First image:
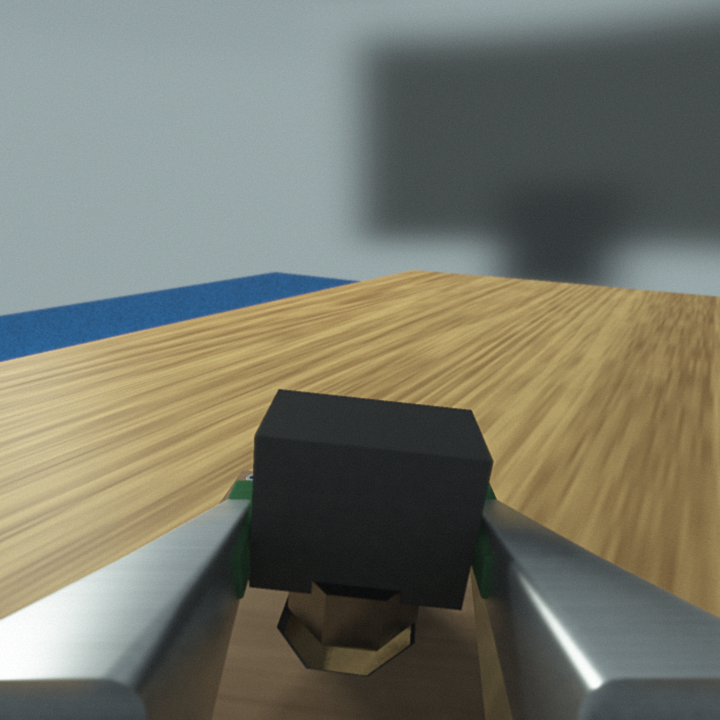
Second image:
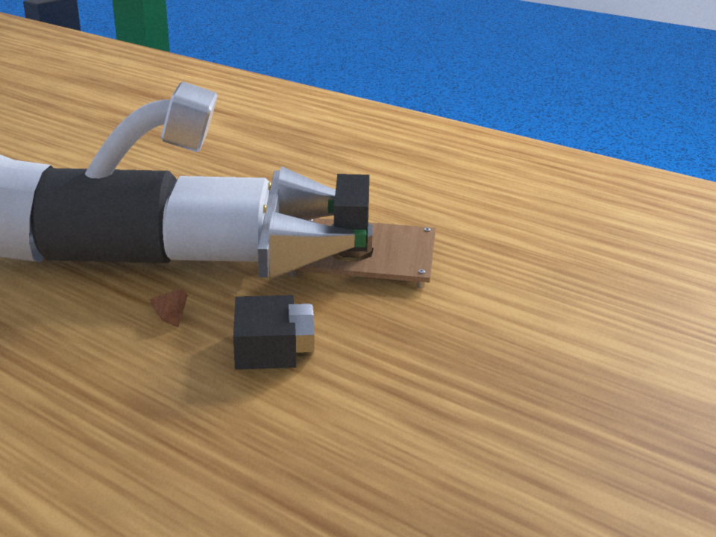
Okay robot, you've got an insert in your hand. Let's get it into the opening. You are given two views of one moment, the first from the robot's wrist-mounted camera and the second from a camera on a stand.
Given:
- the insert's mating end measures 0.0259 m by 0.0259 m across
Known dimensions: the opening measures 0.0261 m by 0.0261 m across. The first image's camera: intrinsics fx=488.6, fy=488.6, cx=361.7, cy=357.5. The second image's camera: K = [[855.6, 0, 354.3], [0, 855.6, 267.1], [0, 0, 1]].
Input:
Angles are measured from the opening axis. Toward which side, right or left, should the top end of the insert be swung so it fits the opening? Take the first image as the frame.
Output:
left

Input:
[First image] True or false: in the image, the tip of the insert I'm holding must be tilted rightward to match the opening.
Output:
True

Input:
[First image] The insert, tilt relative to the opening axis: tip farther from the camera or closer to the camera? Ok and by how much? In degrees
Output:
1° farther

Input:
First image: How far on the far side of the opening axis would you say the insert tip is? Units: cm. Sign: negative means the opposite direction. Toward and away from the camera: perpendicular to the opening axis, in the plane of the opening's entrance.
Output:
0.1

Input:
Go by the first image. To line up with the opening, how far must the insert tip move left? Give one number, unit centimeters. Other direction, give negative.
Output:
0.1

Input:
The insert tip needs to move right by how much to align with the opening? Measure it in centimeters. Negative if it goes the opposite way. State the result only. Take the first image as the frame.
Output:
-0.1
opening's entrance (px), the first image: [349, 612]
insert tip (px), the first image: [353, 597]
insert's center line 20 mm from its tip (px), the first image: [362, 517]
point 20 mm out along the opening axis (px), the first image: [348, 532]
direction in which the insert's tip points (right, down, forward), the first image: [-0.10, 0.94, 0.32]
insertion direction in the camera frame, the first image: [0.00, 0.95, 0.31]
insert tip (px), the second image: [351, 246]
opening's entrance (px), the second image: [350, 250]
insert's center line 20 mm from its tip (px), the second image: [352, 219]
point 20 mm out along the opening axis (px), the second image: [351, 222]
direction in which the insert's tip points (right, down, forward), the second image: [-0.01, 0.82, 0.57]
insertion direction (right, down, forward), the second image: [-0.03, 0.88, 0.48]
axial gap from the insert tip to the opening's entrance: 0.3 cm
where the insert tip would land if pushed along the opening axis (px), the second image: [351, 251]
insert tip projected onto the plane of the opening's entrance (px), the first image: [353, 609]
